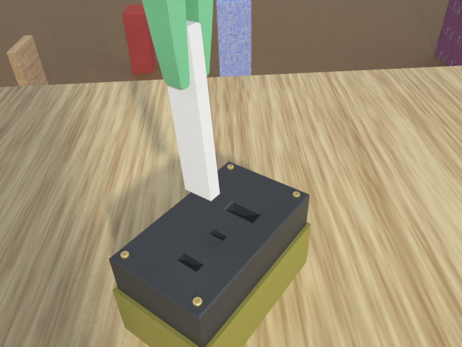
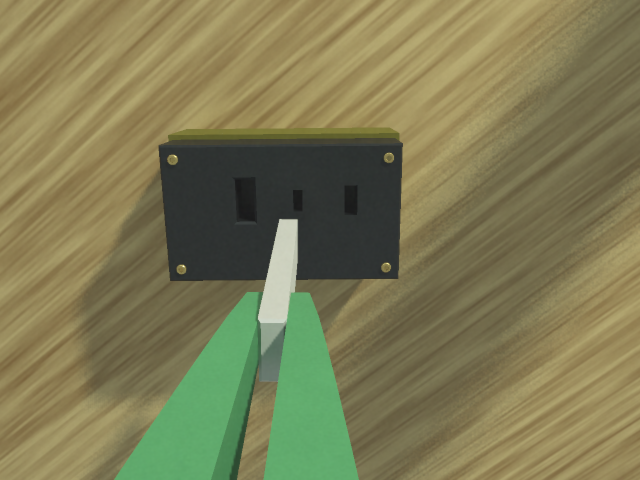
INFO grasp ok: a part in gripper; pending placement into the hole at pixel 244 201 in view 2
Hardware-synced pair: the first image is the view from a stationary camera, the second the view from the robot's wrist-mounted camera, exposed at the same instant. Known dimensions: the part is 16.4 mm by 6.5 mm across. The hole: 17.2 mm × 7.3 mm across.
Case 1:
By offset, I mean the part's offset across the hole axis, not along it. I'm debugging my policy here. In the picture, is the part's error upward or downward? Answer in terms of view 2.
Downward

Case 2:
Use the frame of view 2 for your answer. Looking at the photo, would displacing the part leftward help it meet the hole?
Yes

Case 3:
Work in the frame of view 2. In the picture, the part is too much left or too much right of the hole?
Too much right

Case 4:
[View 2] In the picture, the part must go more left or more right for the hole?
More left

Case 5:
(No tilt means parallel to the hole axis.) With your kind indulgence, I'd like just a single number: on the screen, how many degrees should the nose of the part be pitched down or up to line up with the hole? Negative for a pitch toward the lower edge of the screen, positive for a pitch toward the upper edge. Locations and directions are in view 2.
-3°
